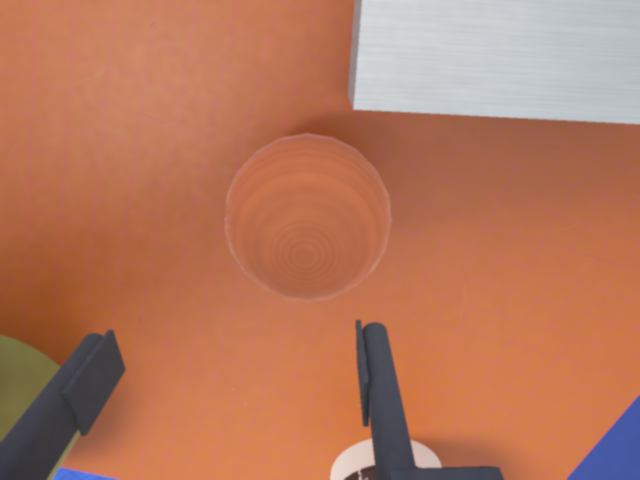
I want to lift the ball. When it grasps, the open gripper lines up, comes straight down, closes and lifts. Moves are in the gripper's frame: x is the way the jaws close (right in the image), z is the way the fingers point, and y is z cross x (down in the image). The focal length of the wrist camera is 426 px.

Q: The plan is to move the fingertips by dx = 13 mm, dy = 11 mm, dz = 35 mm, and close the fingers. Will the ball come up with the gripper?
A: No

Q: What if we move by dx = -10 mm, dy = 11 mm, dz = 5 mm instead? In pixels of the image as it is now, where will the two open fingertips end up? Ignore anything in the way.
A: (101, 372) and (317, 364)

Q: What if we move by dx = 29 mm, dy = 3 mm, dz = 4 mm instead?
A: (234, 343) and (464, 335)
